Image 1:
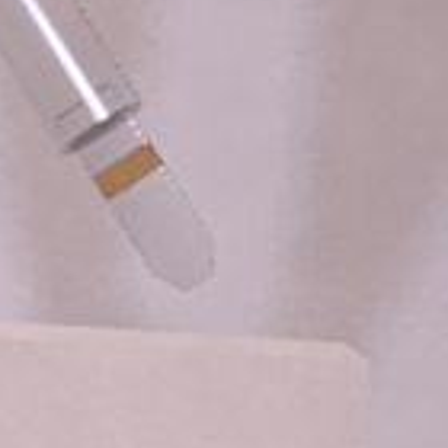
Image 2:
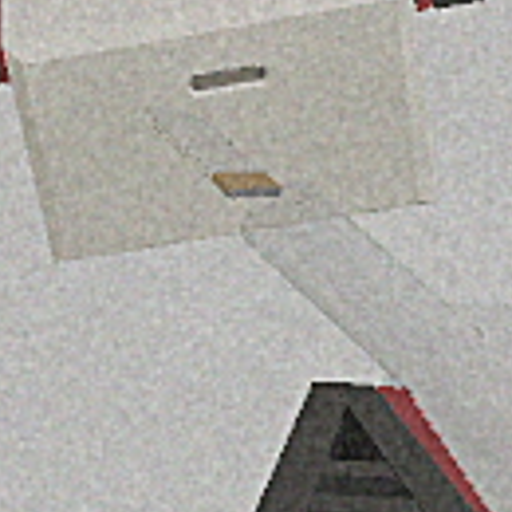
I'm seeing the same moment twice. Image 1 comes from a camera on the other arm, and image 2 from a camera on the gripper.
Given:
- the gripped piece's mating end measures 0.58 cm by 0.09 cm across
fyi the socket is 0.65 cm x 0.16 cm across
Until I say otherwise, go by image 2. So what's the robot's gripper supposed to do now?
Tilt the gripped piece's back end 32 degrees to the left and 11 degrees nearer to the camera, pivoting on its tip. Roll it 33 degrees anticlockwise, as seen from its back end. Shift the gripped piece 5.8 mm to the right and 1.2 mm further from the camera. Then push it straight in.

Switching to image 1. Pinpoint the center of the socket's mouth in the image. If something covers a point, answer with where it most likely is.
(125, 335)

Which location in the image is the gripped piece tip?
(199, 283)

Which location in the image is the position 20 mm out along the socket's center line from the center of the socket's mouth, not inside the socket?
(136, 109)

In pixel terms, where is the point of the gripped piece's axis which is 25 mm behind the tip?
(50, 48)

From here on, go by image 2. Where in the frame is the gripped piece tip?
(161, 107)

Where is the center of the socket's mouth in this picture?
(227, 80)

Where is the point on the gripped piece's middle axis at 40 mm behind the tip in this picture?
(481, 395)

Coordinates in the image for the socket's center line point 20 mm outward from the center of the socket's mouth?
(246, 218)

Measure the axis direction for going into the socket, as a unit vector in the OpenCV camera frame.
[0.07, -0.62, 0.78]

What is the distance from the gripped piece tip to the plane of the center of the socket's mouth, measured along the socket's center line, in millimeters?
4.7 mm

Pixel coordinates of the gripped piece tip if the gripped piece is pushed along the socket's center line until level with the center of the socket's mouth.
(158, 77)

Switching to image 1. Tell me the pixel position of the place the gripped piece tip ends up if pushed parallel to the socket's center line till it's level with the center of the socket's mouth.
(196, 338)
